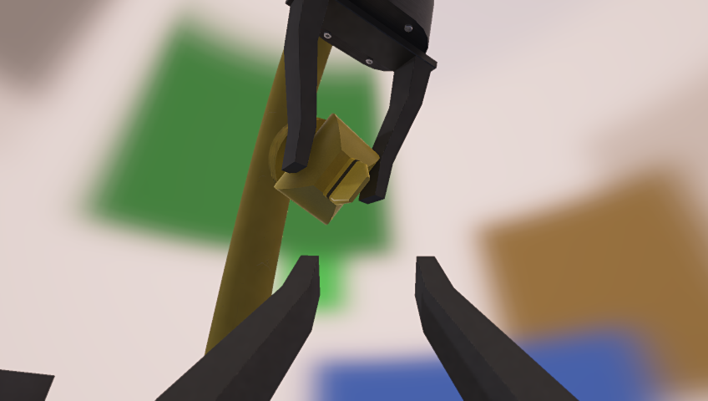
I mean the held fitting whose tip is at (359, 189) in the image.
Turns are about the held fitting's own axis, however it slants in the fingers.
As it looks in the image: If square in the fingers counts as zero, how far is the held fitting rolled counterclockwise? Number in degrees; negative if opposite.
-15.4
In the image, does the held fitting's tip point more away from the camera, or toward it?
Toward
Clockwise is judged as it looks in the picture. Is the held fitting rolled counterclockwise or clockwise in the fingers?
Clockwise
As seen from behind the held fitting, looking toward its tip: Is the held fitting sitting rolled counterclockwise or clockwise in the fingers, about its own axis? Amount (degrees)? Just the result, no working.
Counterclockwise, 15.4°
